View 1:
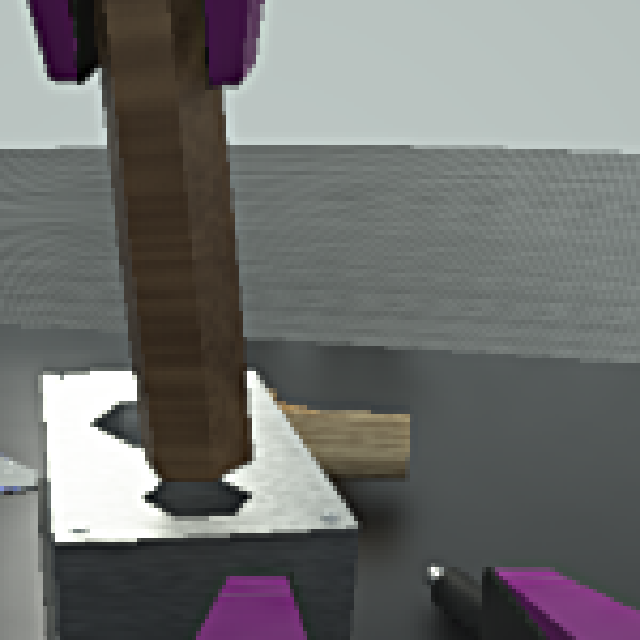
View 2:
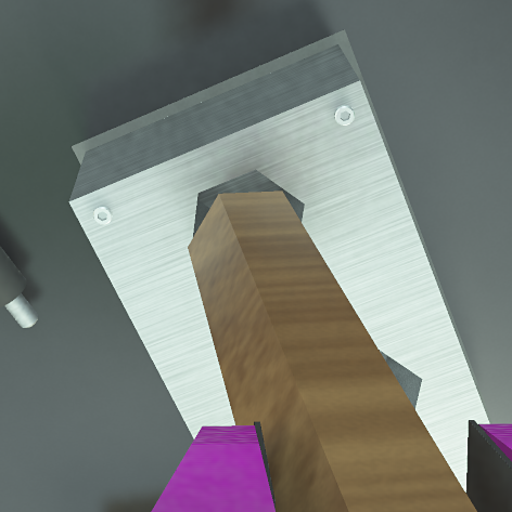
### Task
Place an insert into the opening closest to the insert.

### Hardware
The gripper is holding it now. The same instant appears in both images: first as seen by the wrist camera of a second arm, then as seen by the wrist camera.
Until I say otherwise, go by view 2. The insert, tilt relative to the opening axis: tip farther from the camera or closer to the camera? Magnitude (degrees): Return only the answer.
Farther, 2°
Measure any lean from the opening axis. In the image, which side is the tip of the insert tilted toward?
Left
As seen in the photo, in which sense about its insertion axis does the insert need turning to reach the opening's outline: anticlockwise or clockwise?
anticlockwise
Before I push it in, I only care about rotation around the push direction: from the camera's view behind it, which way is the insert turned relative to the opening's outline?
Clockwise
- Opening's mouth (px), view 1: [197, 496]
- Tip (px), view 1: [198, 463]
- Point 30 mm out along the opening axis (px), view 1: [200, 373]
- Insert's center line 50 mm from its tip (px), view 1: [176, 250]
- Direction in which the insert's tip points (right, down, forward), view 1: [0.09, 0.94, 0.32]
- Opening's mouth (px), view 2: [247, 227]
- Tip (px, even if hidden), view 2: [249, 242]
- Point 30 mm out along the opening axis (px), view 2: [254, 287]
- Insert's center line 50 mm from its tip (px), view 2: [295, 348]
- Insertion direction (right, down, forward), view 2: [-0.01, -0.41, 0.91]
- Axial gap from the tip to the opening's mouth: 8.4 mm
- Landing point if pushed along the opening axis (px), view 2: [247, 227]
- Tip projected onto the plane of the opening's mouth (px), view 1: [197, 496]
